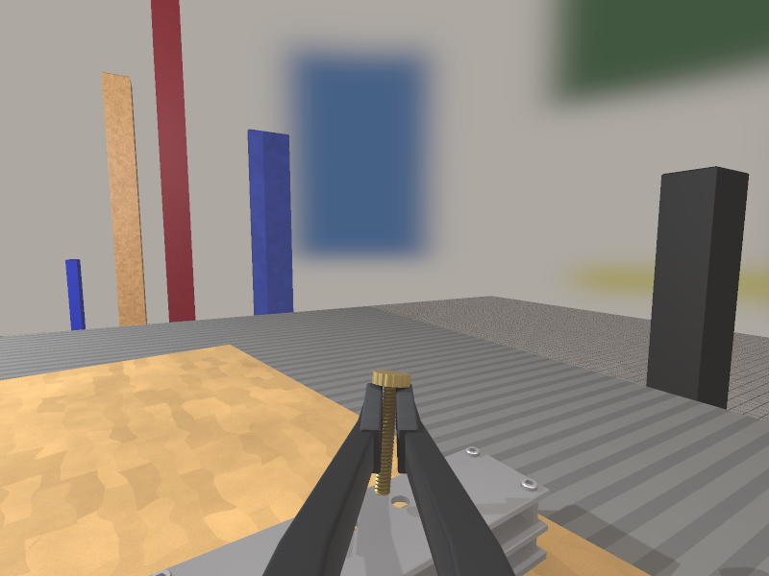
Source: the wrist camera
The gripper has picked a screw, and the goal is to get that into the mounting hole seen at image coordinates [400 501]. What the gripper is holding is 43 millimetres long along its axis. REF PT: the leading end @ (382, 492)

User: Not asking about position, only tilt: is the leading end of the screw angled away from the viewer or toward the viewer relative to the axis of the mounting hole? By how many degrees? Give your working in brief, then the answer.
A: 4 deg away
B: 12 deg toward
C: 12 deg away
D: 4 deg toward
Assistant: Leading end at (382, 492)
30 mm back along its center line: (389, 409)
If it were straight, that would be at (382, 414)
The difference has a component of 7.1 px away from the viewer
At about 1.14 px/mm, that's 7.1 / 1.14 = 6.2 mm
Its top leans asin(6.2 / 30) = 12° that way, so its leading end points toward the viewer
=> B
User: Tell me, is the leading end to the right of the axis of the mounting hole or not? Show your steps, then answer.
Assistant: Leading end at (382, 492), mounting hole at (400, 501)
Gap along the axis ≈ 6.9 mm
Pushed straight in, it lands at (382, 510)
Its miss has a component of 18.3 px to the left
Scale that way ≈ 2.67 px/mm
Offset = 18.3 / 2.67 = 6.9 mm
=> No
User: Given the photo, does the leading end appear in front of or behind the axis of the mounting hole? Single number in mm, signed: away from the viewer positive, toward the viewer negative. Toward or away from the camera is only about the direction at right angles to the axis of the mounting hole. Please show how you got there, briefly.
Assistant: Leading end at (382, 492), mounting hole at (400, 501)
Gap along the axis ≈ 6.9 mm
Pushed straight in, it lands at (382, 510)
Its miss has a component of 8.9 px toward the viewer
Scale that way ≈ 1.75 px/mm
Offset = 8.9 / 1.75 = 5.1 mm
=> -5.1
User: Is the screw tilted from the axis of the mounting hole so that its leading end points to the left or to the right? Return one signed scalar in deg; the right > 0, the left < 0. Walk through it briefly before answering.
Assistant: Leading end at (382, 492)
30 mm back along its center line: (389, 409)
If it were straight, that would be at (382, 414)
The difference has a component of 6.7 px to the right
At about 2.72 px/mm, that's 6.7 / 2.72 = 2.5 mm
Its top leans asin(2.5 / 30) = 5° that way, so its leading end points to the left
=> -5
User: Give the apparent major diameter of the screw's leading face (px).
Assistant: 16 px
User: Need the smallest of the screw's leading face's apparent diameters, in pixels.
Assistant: 6 px
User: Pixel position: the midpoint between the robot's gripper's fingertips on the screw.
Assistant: (389, 400)
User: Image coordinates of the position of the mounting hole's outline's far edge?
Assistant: (400, 495)
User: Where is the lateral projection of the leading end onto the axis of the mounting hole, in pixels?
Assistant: (400, 484)
